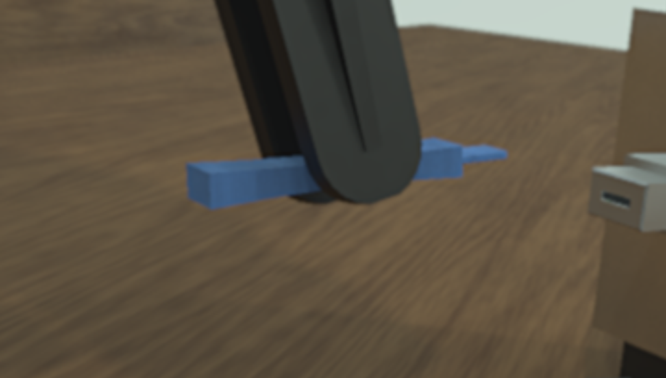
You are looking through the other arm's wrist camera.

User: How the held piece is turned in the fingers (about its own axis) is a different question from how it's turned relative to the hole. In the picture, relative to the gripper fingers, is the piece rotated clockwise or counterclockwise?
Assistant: It's rotated clockwise.

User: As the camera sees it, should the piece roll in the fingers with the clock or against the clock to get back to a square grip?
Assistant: against the clock

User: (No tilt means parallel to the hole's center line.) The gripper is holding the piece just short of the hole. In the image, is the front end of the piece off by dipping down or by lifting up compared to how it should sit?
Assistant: up

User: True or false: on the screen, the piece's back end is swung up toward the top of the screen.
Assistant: False

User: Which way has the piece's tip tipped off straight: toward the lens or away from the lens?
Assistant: Toward the lens, by 6°.

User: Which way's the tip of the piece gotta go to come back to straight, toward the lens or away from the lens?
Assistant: Away

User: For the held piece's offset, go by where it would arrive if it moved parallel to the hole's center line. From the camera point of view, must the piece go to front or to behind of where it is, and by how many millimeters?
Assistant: To front, 7.7 mm

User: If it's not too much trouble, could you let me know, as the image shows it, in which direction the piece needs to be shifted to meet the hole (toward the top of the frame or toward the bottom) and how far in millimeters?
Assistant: Toward the bottom of the frame, 9.2 mm

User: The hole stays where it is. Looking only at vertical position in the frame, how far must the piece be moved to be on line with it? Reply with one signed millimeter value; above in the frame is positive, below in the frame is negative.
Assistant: -9.2 mm
